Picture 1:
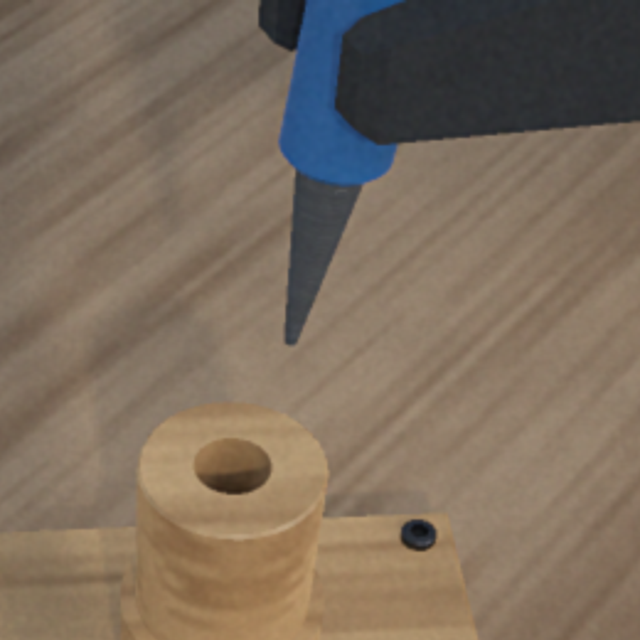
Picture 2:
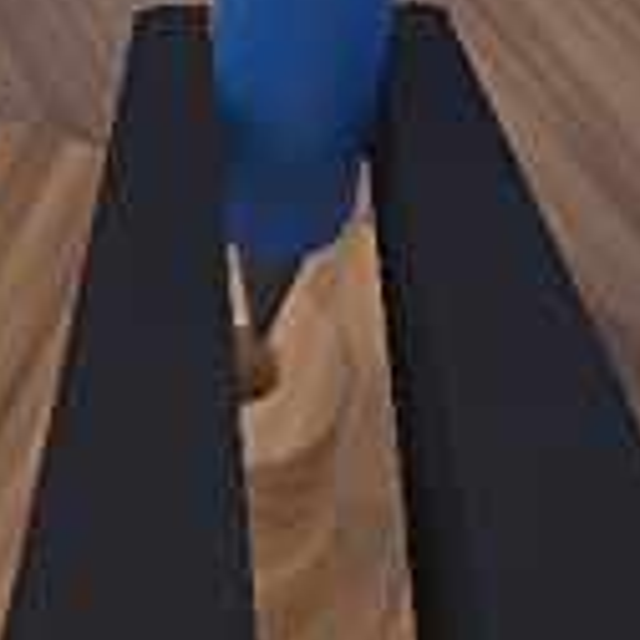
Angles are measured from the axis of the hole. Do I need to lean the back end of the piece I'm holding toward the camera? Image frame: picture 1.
Yes.

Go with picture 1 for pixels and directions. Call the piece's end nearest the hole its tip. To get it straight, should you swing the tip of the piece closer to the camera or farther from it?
farther

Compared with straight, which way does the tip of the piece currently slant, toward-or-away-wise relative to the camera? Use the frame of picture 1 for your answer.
Toward the camera

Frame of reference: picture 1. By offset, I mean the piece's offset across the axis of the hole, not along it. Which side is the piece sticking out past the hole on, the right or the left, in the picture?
right

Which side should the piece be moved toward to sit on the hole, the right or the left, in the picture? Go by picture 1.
left

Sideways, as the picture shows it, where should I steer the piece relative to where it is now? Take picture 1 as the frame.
Further left

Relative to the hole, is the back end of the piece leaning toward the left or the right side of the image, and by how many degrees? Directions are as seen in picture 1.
Toward the right side, 6 degrees

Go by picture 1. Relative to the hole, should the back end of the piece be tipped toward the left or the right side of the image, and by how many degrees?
Toward the left side, 6 degrees

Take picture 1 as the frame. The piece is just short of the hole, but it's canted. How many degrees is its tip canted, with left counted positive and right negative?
+6°

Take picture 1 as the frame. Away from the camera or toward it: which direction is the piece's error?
Away from the camera.
